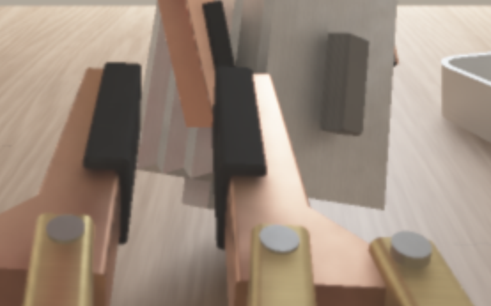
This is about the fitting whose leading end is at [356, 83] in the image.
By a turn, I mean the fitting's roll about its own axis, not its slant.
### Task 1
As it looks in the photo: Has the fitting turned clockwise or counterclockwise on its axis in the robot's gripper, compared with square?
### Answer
clockwise
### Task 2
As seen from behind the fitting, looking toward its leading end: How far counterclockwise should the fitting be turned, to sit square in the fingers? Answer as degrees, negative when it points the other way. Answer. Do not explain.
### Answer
-21.9
